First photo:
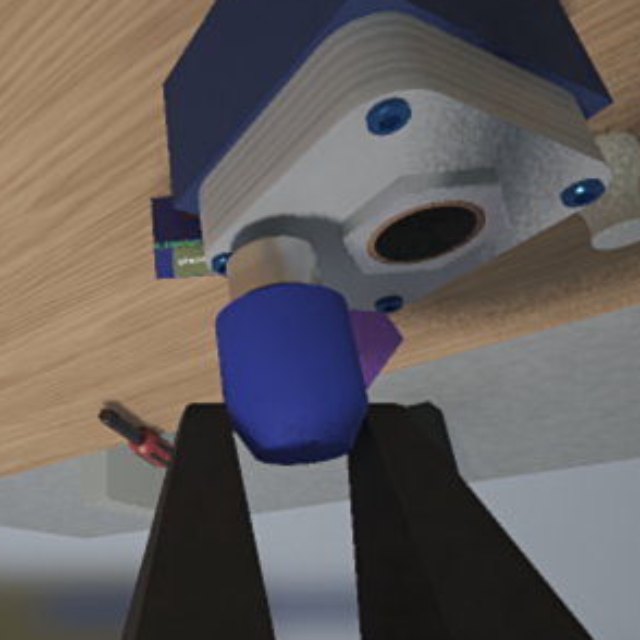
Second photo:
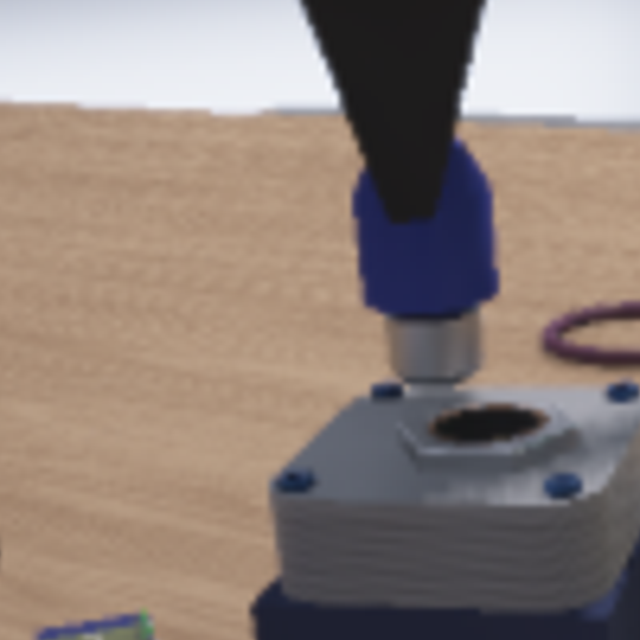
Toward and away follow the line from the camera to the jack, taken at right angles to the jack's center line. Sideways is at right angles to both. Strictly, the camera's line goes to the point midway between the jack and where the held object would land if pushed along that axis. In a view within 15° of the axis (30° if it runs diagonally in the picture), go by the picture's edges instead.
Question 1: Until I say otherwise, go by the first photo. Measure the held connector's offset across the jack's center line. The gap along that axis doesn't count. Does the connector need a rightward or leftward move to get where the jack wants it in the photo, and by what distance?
Rightward, 25.8 mm
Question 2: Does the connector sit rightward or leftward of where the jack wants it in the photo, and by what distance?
Leftward, 25.8 mm
